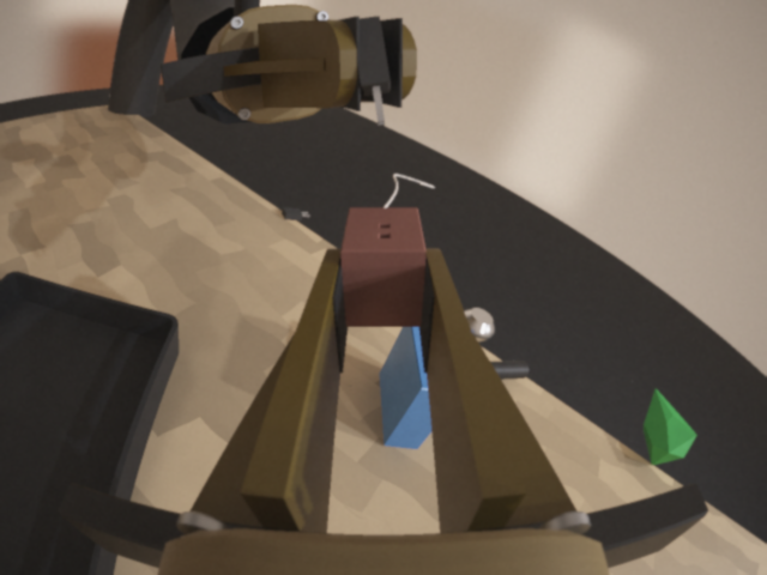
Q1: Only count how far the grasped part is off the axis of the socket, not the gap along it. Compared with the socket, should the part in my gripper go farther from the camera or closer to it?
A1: It should go closer to the camera.
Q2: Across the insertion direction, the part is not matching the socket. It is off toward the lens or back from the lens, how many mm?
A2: Back from the lens, 3.7 mm.
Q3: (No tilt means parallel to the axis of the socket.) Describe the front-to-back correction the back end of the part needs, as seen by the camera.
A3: Leaning toward the camera
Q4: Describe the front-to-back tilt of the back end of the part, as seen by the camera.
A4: Leaning away from the camera
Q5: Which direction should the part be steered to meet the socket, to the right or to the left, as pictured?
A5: It should be steered to the right.
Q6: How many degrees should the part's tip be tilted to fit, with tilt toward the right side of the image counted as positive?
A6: -8°
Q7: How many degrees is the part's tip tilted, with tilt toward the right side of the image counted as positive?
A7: 8°
